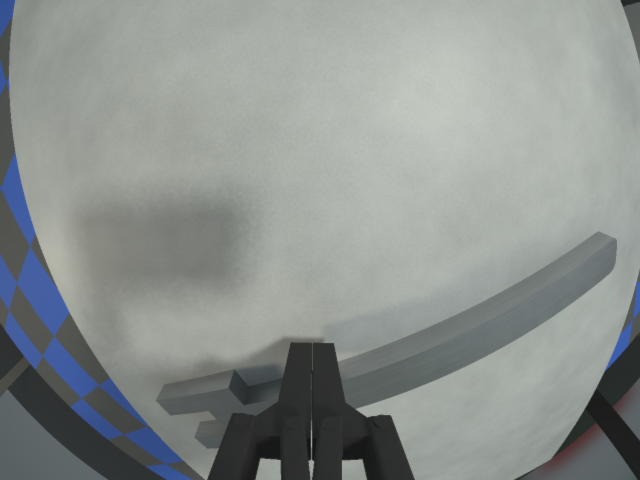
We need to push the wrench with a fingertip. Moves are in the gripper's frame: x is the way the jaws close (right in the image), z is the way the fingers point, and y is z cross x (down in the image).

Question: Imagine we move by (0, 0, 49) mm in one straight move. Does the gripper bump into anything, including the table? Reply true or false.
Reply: true

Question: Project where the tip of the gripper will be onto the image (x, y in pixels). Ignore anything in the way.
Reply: (312, 299)
